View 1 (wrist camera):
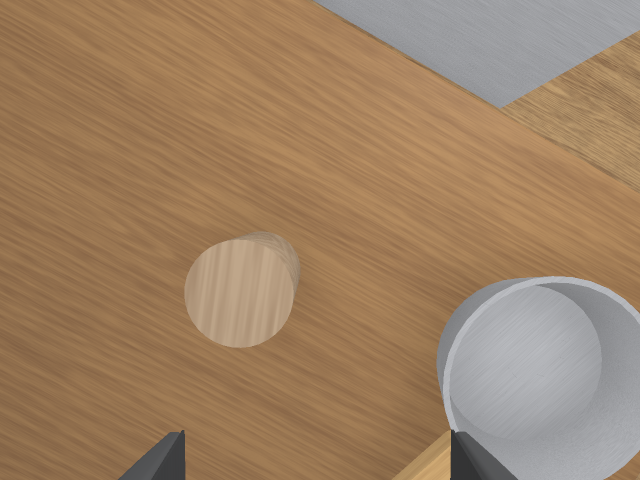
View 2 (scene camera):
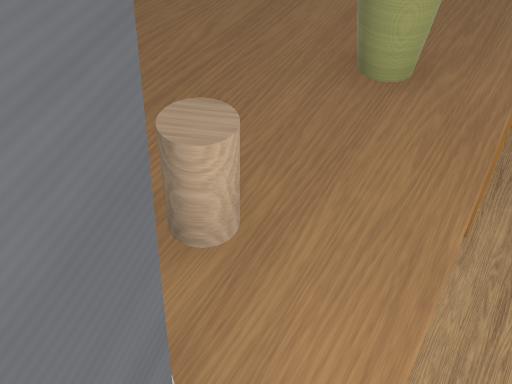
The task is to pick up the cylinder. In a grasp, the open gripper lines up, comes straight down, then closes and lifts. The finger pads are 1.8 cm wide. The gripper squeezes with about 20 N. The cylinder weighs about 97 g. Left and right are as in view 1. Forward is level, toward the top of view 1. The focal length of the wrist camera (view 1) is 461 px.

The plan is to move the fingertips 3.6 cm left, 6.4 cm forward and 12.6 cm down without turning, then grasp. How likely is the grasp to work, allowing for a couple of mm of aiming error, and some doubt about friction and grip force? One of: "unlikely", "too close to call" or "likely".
unlikely

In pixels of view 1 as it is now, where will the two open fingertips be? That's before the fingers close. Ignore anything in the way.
[183, 210] and [312, 210]

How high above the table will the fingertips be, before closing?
5.3 cm

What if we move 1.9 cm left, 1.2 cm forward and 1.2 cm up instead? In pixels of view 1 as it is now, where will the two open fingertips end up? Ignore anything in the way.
[84, 440] and [382, 439]

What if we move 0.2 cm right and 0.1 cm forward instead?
[191, 460] and [456, 460]
